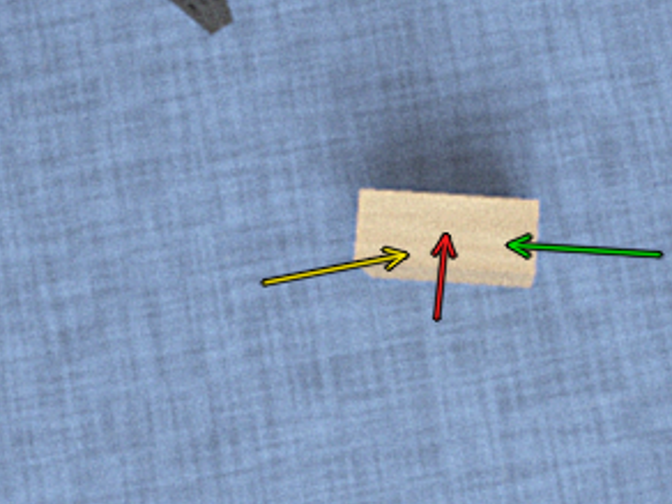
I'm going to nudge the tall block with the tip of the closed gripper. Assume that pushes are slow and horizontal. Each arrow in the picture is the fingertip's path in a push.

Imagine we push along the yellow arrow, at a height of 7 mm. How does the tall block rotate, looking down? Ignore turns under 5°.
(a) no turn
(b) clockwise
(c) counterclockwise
a
